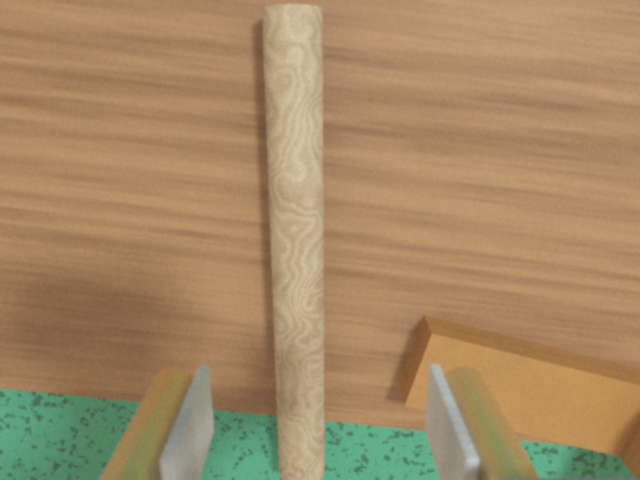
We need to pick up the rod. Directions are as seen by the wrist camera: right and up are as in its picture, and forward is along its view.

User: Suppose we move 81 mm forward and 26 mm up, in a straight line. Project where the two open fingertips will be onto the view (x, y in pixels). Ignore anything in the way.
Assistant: [257, 261] and [380, 261]

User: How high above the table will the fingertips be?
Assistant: 37 mm

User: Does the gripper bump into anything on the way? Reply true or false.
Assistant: false

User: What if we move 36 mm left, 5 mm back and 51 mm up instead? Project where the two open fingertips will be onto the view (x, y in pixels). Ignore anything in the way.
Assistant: [31, 155] and [256, 155]

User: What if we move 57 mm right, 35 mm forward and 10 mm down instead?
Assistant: [438, 394] and [600, 393]

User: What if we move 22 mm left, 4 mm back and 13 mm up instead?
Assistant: [102, 340] and [325, 340]

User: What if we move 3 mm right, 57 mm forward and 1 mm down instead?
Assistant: [258, 348] and [399, 347]

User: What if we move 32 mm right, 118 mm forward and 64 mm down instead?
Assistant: [339, 459] and [442, 458]

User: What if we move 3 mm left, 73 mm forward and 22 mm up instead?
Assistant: [246, 273] and [375, 273]

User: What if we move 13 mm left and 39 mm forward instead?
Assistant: [194, 356] and [352, 355]
